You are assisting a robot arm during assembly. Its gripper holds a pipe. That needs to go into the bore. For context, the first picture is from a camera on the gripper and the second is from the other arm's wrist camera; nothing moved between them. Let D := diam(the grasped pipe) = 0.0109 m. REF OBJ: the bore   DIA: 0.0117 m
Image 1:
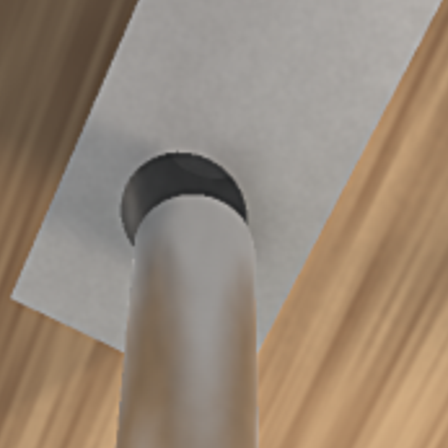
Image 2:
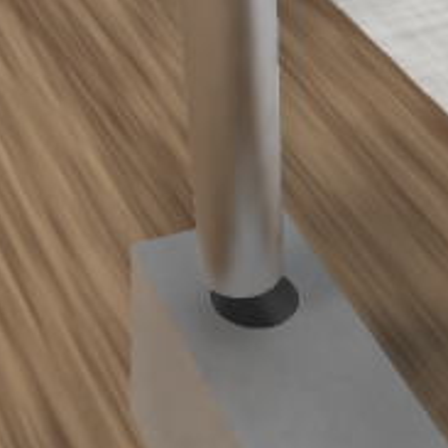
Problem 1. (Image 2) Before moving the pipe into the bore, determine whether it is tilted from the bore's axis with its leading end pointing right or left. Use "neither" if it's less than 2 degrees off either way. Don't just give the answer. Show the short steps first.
Leading end at (241, 266)
30 mm back along its center line: (231, 81)
If it were straight, that would be at (255, 74)
The difference has a component of 23.2 px left
At about 8.67 px/mm, that's 23.2 / 8.67 = 2.7 mm
Its rear end leans asin(2.7 / 30) = 5° that way, so its leading end points right
So: Right
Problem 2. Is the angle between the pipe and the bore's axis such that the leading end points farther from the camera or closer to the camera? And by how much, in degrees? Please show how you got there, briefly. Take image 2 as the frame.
If it were straight, the pipe would be seen about 48° from end-on
It's seen about 45° from end-on
Its rear end leans 48 - 45 = 3° closer to the camera, so its leading end points farther from the camera
So: Farther, 3 degrees
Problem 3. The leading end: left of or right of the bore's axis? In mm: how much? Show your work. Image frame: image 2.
Leading end at (241, 266), bore at (254, 296)
Gap along the axis ≈ 5.4 mm
Pushed straight in, it lands at (239, 297)
Its miss has a component of 15.6 px left
Scale that way ≈ 7.59 px/mm
Offset = 15.6 / 7.59 = 2.1 mm
So: Left, 2.1 mm
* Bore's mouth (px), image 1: (183, 214)
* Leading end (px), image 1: (194, 252)
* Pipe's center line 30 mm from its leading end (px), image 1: (189, 413)
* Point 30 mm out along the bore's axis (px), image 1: (140, 352)
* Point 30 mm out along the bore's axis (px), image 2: (270, 111)
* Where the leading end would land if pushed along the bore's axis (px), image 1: (200, 230)
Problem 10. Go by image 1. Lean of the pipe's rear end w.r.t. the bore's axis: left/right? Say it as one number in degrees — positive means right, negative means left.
+6
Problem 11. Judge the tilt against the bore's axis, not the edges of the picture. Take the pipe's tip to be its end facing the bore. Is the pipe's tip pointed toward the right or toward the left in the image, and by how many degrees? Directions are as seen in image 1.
Toward the left, 6°
